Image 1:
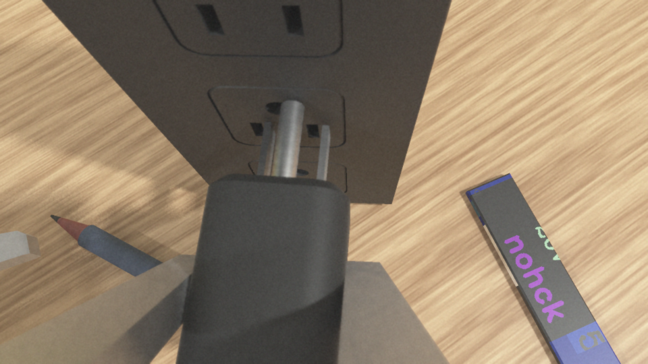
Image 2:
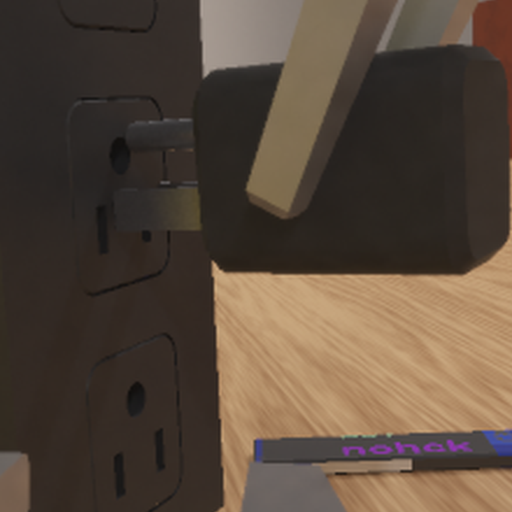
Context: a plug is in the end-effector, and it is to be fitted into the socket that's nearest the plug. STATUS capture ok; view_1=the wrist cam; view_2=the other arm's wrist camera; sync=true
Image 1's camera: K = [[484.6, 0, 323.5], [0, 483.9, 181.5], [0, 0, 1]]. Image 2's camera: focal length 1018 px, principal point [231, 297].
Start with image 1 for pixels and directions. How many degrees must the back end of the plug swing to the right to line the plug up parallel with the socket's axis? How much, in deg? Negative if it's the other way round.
2
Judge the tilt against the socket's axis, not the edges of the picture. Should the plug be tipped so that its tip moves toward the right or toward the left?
Its tip should move toward the left.
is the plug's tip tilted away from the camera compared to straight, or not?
yes
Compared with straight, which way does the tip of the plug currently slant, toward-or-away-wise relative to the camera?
Away from the camera
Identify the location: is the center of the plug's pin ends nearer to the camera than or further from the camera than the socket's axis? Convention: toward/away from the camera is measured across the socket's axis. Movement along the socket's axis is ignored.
nearer
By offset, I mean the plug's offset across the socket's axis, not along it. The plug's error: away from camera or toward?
Toward the camera.
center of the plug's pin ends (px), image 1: [296, 117]
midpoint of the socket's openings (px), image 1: [282, 120]
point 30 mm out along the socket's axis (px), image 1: [270, 256]
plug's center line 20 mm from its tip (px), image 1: [284, 206]
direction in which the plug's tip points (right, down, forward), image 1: [0.09, -0.94, 0.34]
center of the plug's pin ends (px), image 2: [135, 174]
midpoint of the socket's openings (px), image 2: [122, 192]
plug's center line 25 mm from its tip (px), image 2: [272, 168]
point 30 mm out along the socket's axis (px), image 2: [295, 192]
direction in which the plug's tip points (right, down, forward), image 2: [-0.87, -0.02, 0.49]
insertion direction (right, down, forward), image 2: [-0.89, -0.05, 0.45]
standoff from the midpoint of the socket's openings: 0 mm
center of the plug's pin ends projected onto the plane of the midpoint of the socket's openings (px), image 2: [132, 174]
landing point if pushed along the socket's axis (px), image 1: [296, 116]
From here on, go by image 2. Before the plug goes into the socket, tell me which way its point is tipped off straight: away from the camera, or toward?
Away
